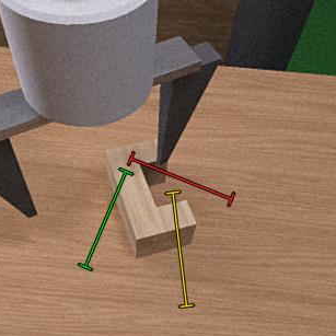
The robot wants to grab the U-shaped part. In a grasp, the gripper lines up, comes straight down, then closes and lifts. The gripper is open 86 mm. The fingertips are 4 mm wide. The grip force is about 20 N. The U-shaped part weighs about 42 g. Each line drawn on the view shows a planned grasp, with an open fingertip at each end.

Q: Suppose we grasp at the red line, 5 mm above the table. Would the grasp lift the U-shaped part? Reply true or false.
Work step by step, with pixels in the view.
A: Open fingertips: (131, 158) and (231, 199)
Way in: clear.
The fingers overlap it by 23 mm from their tips.
They only catch its edge, so the first finger pushes it aside.
Answer: false
